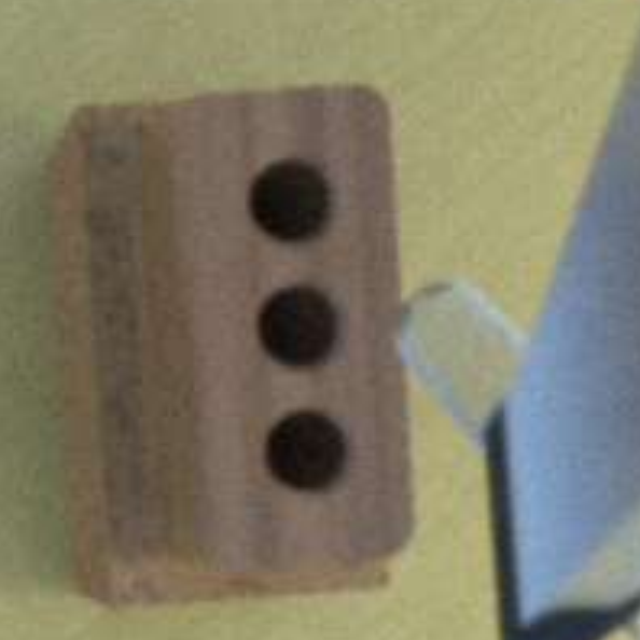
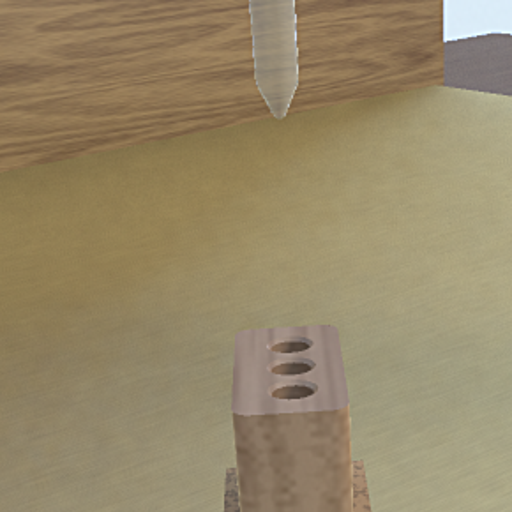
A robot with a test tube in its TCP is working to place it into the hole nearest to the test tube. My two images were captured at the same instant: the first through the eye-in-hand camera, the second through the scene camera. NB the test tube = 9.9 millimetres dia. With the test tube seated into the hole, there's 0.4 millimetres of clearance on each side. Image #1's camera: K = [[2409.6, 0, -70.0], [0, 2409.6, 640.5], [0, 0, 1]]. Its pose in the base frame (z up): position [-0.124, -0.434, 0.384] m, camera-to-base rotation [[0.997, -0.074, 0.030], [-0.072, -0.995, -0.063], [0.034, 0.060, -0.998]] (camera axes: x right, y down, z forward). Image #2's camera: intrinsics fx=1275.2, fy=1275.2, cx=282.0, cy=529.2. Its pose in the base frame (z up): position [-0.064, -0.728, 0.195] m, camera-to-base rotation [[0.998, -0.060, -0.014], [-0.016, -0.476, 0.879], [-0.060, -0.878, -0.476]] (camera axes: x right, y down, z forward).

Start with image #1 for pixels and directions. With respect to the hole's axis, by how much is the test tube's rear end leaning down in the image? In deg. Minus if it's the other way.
19
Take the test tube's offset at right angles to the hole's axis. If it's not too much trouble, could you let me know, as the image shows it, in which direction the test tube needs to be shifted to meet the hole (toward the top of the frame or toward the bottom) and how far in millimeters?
Toward the top of the frame, 2.6 mm
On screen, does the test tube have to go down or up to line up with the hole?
Up
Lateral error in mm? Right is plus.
1.0 mm
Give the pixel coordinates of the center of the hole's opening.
[298, 325]
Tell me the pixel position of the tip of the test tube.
[423, 307]
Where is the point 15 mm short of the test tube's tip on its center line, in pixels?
[460, 347]
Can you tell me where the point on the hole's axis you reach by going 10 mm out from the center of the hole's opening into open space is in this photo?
[313, 319]
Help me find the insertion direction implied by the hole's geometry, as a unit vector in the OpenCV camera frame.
[-0.03, -0.06, 1.00]
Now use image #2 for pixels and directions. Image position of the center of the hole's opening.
[291, 366]
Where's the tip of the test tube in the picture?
[279, 116]
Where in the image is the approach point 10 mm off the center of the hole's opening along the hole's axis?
[289, 329]
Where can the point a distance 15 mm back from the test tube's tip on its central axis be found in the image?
[275, 55]
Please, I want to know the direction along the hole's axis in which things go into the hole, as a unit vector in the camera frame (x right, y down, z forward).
[0.06, 0.88, 0.48]
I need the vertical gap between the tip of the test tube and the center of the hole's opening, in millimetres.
63.4
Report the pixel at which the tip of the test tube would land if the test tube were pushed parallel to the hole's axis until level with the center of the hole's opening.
[294, 369]
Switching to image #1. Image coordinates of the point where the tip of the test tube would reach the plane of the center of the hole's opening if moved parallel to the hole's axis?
[305, 345]
